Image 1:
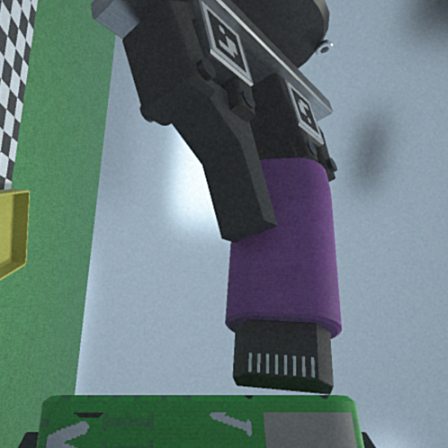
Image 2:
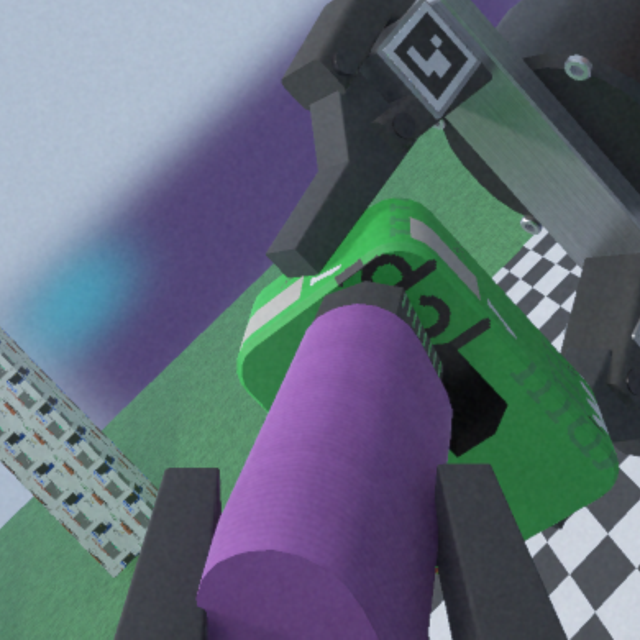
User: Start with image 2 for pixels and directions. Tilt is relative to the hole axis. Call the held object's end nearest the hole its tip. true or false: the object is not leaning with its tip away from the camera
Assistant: false

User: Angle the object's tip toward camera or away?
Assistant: toward

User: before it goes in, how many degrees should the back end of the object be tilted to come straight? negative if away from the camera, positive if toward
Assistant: -3.5°

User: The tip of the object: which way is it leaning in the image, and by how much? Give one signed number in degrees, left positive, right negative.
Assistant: -8.3°

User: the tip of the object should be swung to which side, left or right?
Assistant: left

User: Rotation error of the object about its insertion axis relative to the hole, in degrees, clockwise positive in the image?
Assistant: +13.7

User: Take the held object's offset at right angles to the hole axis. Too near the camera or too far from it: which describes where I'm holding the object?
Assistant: Too near the camera.

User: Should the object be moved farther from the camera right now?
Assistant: Yes

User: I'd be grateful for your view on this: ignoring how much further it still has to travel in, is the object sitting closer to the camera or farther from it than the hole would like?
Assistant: closer

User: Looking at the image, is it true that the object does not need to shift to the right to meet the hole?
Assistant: No
